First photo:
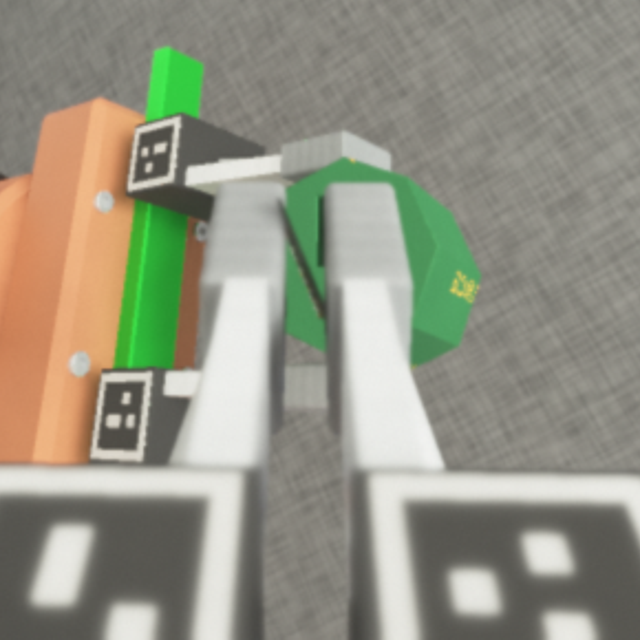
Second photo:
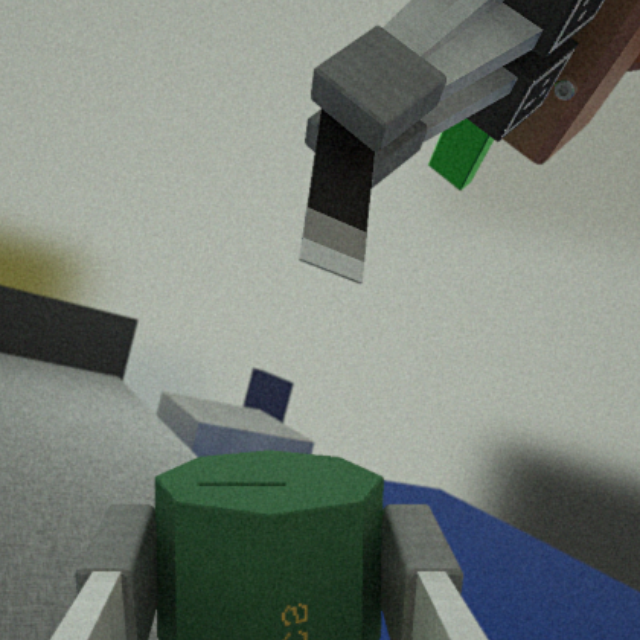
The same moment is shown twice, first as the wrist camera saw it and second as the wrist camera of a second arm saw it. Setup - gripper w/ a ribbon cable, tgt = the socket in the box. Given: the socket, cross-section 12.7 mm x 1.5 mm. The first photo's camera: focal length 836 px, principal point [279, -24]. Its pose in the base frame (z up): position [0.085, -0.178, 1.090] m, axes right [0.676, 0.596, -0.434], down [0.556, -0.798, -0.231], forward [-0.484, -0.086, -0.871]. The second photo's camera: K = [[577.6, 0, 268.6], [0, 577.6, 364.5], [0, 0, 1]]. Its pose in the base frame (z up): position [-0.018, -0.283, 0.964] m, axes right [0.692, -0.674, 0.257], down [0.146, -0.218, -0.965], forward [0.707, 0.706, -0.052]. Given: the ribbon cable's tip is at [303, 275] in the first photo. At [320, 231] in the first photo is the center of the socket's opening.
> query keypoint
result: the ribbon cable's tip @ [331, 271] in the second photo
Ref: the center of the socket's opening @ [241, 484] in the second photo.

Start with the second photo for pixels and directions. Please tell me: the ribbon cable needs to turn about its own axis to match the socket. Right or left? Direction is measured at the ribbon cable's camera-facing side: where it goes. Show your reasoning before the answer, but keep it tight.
Across its tip, its midline runs from [299, 259] to [361, 283]
Matched to the socket, that would run from [295, 266] to [367, 276]
So it's rolled about 24° right
Final answer: left
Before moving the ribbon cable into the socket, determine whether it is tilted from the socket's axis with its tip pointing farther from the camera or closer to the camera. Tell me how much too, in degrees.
closer, 27 degrees
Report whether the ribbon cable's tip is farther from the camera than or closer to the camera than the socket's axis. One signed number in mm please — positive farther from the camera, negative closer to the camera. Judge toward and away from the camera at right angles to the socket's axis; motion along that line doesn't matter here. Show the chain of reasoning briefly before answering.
The second photo: tip at [331, 271], socket at [241, 484]
The first photo: tip at [303, 275], socket at [320, 231]
Let g be the gap along the axis, d the offset away from the second photo's camera, and s the offset to the right in the second photo
s ≈ 13.8 mm
In the second photo it looks 34.0 mm out along the axis: 0.96 g + 0.28 d - 0.02 s = 34.0
In the first photo it looks -0.7 mm out along the axis: 0.48 g - 0.78 d - 0.4 s = -0.7
Solving: g = 31.8 mm, d = 13.4 mm
Final answer: 13.4
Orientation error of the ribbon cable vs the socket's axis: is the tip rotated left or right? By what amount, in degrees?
left, 7 degrees
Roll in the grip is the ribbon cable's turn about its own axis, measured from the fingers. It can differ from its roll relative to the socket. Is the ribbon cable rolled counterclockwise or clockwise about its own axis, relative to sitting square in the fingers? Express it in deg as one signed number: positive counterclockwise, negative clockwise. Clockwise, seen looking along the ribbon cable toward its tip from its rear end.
24
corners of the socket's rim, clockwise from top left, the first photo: [317, 196], [324, 196], [323, 266], [315, 267]
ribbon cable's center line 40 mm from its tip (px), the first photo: [303, 257]
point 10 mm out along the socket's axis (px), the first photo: [295, 217]
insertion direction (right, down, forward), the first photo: [0.46, 0.46, 0.76]
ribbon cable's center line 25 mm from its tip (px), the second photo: [345, 152]
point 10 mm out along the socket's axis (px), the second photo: [241, 417]
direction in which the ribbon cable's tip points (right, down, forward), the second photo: [-0.14, 0.92, -0.36]
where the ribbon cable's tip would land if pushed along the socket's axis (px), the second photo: [329, 462]
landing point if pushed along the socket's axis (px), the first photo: [387, 312]
